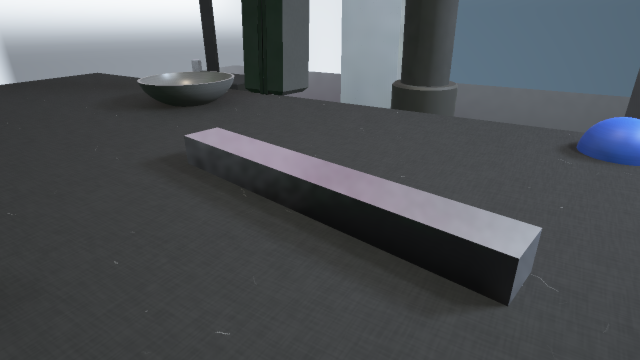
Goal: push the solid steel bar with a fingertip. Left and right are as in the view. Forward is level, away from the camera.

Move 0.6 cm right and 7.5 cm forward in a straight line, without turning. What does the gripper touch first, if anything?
Nothing
